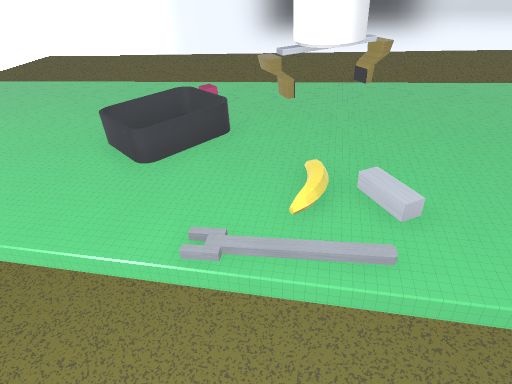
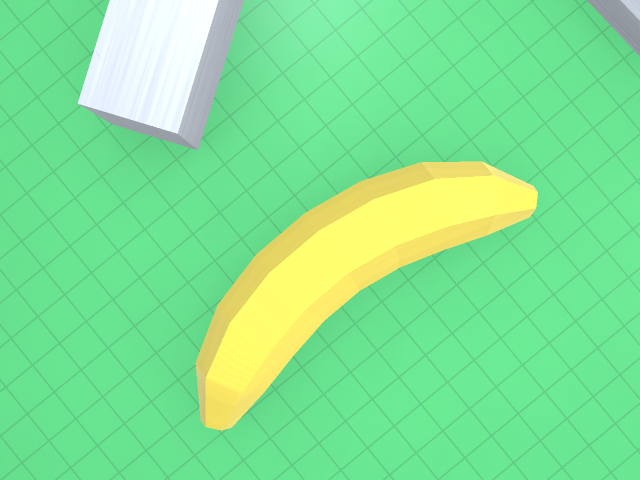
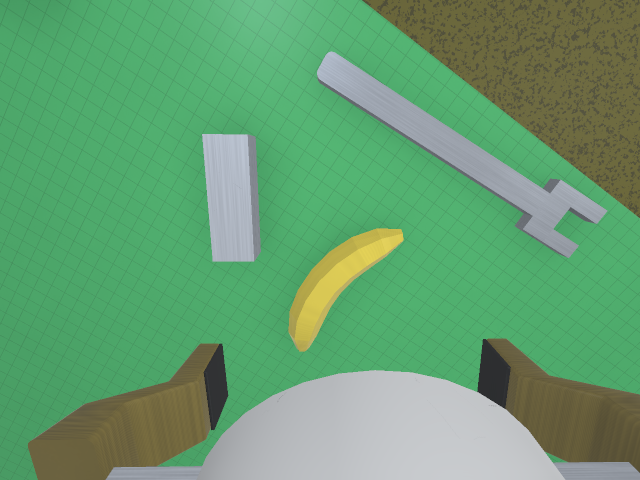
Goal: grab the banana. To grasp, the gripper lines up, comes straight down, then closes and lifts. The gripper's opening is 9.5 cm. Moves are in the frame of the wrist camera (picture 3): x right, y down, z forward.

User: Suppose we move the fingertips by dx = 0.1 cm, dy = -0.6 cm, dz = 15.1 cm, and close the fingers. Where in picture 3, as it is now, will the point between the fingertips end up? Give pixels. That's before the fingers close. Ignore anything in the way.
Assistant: [335, 290]

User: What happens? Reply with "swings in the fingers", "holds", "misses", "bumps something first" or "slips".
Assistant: holds

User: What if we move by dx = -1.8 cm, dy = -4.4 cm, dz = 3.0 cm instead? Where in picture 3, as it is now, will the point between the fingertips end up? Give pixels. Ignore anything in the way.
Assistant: [306, 248]

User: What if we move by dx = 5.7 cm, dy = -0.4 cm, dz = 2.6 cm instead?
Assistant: [471, 335]

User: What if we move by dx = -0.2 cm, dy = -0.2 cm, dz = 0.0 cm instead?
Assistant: [346, 361]

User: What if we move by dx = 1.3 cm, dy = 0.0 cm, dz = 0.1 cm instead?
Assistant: [385, 367]

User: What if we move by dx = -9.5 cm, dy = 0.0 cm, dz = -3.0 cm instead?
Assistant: [26, 409]

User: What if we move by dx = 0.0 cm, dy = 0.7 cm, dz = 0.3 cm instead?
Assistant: [351, 383]

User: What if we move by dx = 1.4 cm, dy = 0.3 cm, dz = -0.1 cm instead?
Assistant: [389, 376]
